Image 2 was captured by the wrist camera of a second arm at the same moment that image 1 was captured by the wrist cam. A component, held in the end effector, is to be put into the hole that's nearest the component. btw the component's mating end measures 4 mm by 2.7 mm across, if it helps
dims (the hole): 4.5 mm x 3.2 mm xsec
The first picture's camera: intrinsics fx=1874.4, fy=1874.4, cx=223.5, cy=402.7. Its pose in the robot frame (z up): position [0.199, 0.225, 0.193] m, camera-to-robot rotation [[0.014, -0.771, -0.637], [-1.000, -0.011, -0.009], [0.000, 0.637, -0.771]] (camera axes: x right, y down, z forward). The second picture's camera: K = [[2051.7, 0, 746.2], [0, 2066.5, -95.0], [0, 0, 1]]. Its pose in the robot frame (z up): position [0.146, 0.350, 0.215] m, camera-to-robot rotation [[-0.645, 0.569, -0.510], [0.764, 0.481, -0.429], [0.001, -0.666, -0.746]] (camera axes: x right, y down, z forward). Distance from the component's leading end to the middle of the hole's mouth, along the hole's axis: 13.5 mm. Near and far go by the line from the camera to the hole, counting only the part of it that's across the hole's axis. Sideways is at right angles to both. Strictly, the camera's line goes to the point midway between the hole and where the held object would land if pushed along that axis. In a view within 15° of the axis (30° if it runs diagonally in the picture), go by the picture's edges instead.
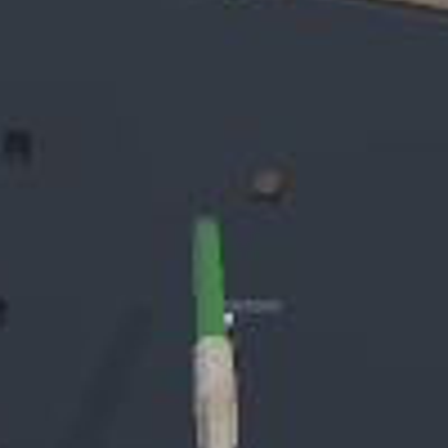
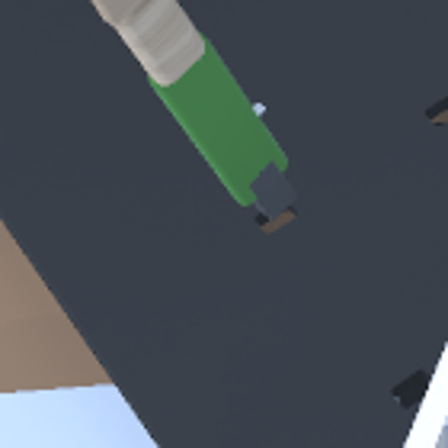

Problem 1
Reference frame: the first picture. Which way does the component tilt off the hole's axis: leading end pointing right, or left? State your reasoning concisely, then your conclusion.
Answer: Leading end at (205, 230)
30 mm back along its center line: (212, 356)
If it were straight, that would be at (202, 400)
The difference has a component of 10.9 px right
At about 10.14 px/mm, that's 10.9 / 10.14 = 1.1 mm
Its back end leans asin(1.1 / 30) = 2° that way, so its leading end points left
So: left

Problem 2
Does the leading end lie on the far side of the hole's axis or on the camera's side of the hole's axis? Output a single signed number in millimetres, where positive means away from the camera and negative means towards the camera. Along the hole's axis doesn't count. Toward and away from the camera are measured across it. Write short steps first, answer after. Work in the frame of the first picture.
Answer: The first picture: leading end at (205, 230), hole at (267, 188)
The second picture: leading end at (278, 203), hole at (276, 216)
Let g be the gap along the axis, d the offset away from the first picture's camera, and s the offset to the right in the first picture
s ≈ -7.3 mm
In the first picture it looks 4.4 mm out along the axis: 0.55 g + 0.84 d + 0.02 s = 4.4
In the second picture it looks 0.6 mm across the axis (right is positive): 0.87 d - 0.48 s = 0.6
Solving: g = 13.4 mm, d = -3.3 mm
So: -3.3

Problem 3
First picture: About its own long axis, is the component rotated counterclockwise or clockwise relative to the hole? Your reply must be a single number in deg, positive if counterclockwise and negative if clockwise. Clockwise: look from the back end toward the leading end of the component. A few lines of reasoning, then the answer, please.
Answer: Across its leading end, its midline runs from (193, 230) to (217, 229)
Matched to the hole, that would run from (193, 228) to (216, 231)
So it's rolled about 11° counterclockwise
So: +11

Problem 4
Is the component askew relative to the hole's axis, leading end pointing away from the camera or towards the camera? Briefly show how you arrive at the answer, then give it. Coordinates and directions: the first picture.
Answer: If it were straight, the component would be seen about 34° from end-on
It's seen about 24° from end-on
Its back end leans 34 - 24 = 10° towards the camera, so its leading end points away from the camera
So: away
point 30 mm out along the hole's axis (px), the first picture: (272, 343)
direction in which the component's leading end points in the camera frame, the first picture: [-0.03, -0.49, 0.87]
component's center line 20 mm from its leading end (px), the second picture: (217, 116)
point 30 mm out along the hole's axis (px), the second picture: (229, 63)
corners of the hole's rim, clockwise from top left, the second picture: (253, 217), (285, 197), (299, 214), (267, 235)
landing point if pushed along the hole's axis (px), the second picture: (297, 267)
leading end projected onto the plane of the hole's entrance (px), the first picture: (206, 164)

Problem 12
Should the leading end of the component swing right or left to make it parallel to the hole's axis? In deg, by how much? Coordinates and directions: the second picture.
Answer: 10 degrees left
